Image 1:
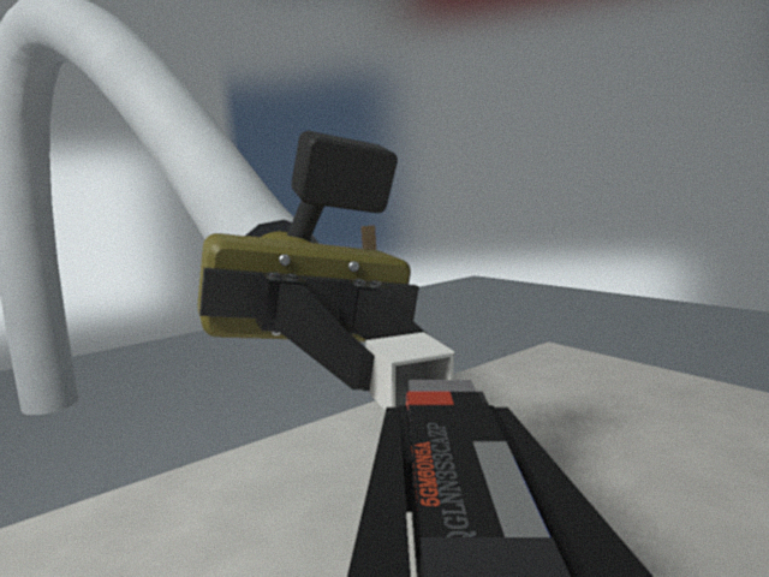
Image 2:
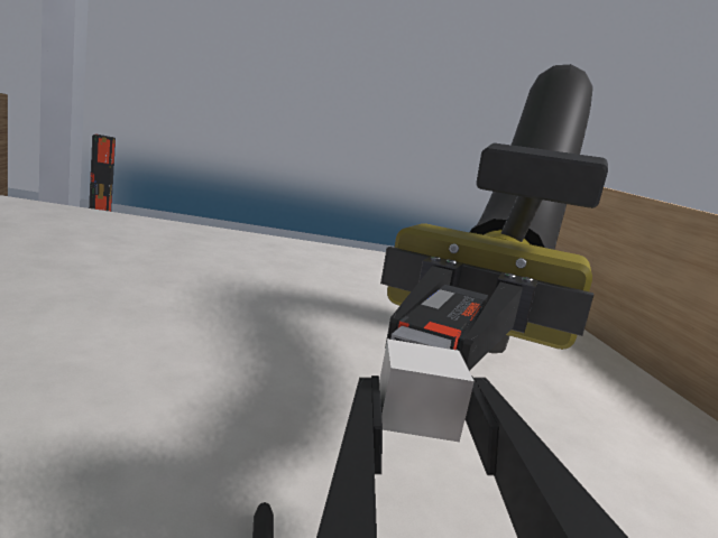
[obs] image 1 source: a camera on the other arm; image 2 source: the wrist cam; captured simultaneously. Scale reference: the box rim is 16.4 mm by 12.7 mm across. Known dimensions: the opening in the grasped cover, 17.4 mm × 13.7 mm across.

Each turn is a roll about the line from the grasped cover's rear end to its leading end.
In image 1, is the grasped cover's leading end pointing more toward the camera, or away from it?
Toward

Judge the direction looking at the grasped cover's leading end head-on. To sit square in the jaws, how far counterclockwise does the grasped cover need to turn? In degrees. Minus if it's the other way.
-10
